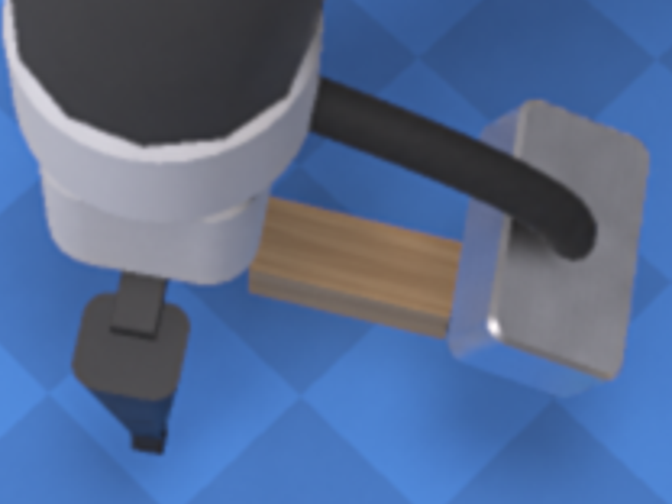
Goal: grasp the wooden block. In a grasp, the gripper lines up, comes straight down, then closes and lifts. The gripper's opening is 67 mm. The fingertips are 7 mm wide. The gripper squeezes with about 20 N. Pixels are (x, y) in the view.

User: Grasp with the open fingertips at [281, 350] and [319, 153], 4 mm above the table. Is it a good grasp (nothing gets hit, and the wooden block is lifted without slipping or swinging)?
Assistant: Yes.
